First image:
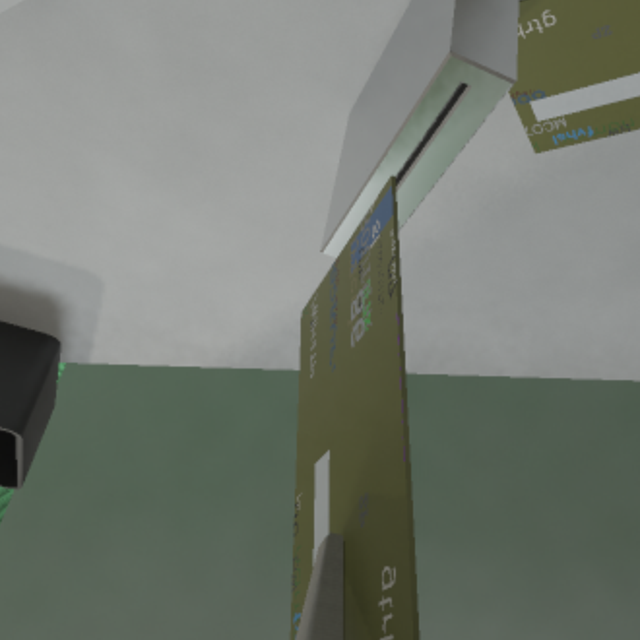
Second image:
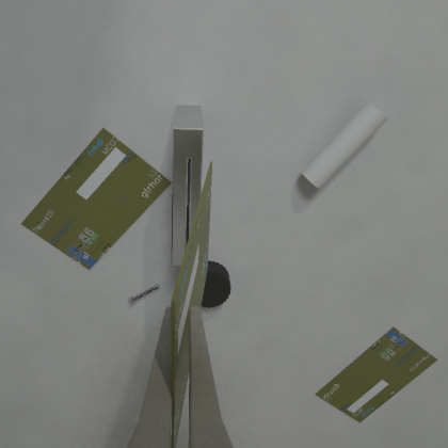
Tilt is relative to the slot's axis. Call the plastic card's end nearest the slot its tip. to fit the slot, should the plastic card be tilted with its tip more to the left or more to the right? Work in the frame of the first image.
right
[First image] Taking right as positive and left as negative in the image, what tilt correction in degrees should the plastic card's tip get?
9°
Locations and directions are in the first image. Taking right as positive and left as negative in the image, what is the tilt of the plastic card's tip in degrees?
-9°
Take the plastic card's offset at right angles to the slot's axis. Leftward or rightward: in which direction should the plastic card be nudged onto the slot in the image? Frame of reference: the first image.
Rightward
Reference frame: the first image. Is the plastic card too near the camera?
No
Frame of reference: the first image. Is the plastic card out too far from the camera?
Yes
